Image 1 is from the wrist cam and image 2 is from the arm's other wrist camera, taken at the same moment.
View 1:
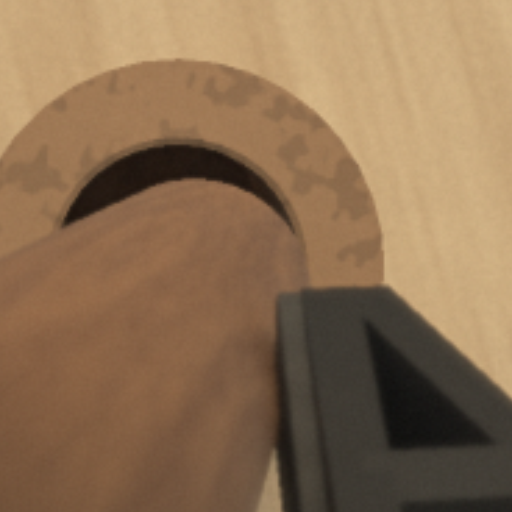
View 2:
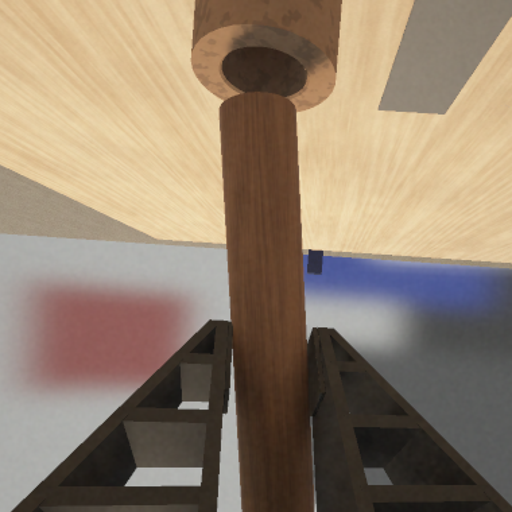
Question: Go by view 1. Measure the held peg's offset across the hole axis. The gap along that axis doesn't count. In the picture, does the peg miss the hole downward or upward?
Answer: It misses downward in the picture.

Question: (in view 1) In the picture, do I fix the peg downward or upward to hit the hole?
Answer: Fix it upward in the picture.

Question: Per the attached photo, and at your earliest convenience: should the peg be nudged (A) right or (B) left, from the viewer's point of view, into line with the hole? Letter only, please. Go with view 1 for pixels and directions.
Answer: B

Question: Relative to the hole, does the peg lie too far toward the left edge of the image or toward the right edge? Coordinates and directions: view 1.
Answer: It lies too far toward the right edge.
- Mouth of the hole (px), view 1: (177, 268)
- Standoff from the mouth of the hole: 7.3 mm
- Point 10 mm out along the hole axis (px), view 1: (182, 284)
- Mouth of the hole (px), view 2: (264, 77)
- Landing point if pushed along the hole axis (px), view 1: (190, 283)
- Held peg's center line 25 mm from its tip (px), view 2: (264, 246)
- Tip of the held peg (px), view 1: (194, 296)
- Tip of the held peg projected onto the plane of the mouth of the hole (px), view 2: (260, 73)
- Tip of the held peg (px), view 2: (257, 112)
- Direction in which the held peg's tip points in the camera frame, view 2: [-0.05, -1.00, -0.06]
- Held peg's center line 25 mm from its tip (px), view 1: (148, 350)

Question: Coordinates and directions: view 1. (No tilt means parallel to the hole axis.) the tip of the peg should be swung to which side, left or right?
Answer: left

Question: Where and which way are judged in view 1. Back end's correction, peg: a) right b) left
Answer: a

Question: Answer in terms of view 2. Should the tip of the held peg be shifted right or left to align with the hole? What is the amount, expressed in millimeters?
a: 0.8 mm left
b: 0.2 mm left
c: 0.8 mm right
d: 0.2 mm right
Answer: c

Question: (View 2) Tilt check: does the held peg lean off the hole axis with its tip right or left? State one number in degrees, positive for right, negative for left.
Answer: -7

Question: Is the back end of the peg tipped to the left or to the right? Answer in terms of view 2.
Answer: right
